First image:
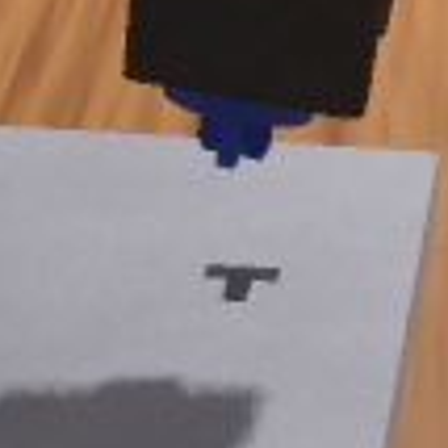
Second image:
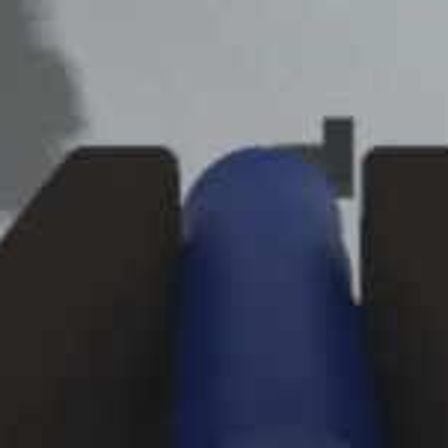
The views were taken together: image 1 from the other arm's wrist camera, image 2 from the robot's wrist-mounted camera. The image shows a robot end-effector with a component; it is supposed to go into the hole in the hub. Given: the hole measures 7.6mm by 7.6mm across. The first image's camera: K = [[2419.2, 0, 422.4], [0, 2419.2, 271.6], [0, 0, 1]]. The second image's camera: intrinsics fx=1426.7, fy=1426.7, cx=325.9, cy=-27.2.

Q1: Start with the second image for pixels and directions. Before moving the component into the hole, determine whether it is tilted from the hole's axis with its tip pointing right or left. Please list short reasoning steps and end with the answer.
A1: Tip at (257, 205)
30 mm back along its center line: (274, 417)
If it were straight, that would be at (233, 347)
The difference has a component of 39.7 px right
At about 16.89 px/mm, that's 39.7 / 16.89 = 2.4 mm
Its tail end leans asin(2.4 / 30) = 5° that way, so its tip points left
Answer: Left

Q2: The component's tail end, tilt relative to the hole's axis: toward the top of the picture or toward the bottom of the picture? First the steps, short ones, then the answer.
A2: Tip at (257, 205)
30 mm back along its center line: (274, 417)
If it were straight, that would be at (233, 347)
The difference has a component of 72.9 px toward the bottom of the picture
At about 16.2 px/mm, that's 72.9 / 16.2 = 4.5 mm
Its tail end leans asin(4.5 / 30) = 9° that way, so its tip points toward the top of the picture
Answer: Down
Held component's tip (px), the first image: (229, 158)
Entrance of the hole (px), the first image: (238, 283)
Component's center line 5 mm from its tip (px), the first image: (237, 110)
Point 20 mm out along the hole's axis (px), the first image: (237, 103)
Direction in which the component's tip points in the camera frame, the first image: [-0.19, 0.91, 0.38]
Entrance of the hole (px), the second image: (311, 158)
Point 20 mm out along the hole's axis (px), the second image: (308, 222)
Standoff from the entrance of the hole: 15.9 mm
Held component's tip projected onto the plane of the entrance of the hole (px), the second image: (266, 156)
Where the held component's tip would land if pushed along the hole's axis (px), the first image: (230, 301)
